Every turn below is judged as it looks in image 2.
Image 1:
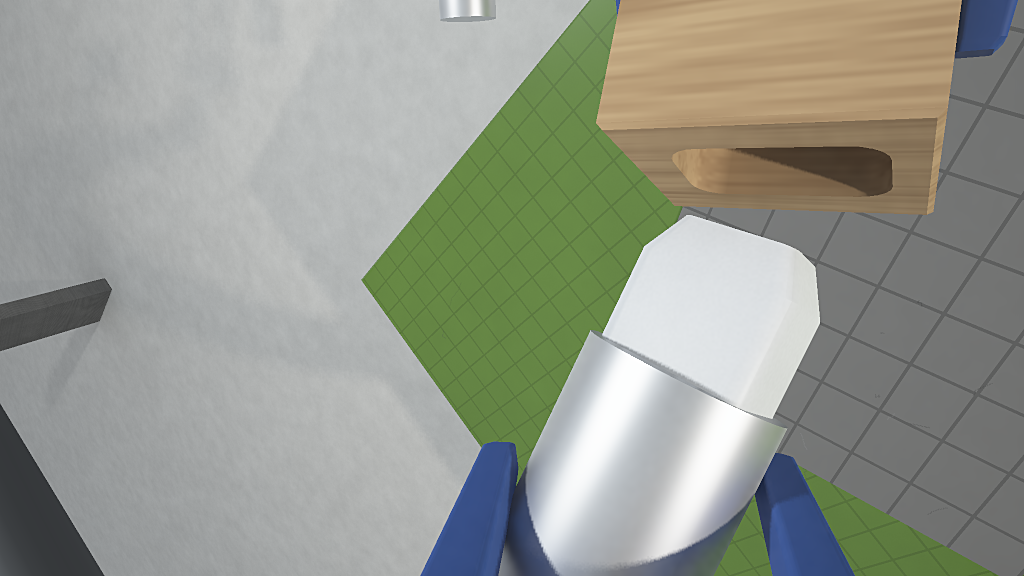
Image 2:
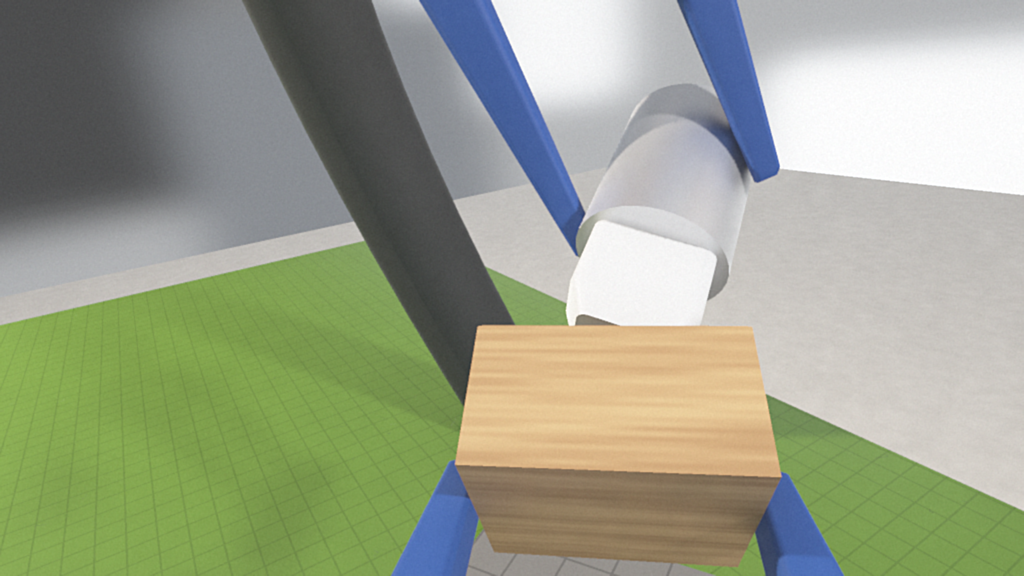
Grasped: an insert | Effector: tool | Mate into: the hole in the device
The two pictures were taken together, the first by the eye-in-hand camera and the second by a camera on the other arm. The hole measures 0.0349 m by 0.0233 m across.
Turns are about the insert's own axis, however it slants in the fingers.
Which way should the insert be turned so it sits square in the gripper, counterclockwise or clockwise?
Counterclockwise
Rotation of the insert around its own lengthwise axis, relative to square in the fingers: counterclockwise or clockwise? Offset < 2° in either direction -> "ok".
Clockwise
